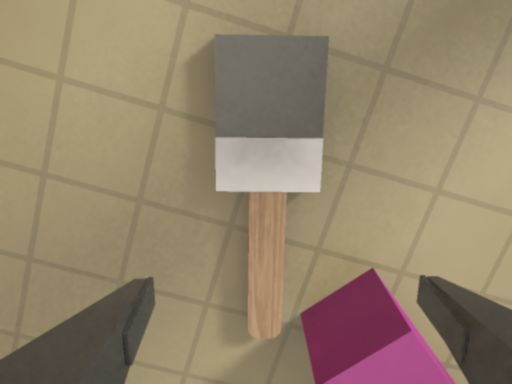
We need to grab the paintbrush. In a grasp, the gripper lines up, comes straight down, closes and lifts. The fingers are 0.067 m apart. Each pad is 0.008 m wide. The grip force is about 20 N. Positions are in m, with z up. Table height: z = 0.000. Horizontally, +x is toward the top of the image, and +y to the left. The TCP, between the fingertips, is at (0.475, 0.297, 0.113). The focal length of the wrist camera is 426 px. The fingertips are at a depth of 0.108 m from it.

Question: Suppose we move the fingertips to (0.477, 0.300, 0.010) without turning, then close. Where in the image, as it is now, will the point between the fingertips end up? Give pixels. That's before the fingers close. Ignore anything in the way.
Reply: (262, 178)

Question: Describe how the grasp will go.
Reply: It's held firmly, and lifts cleanly.

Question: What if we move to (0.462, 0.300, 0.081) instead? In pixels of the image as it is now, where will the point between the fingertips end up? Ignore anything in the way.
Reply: (269, 274)
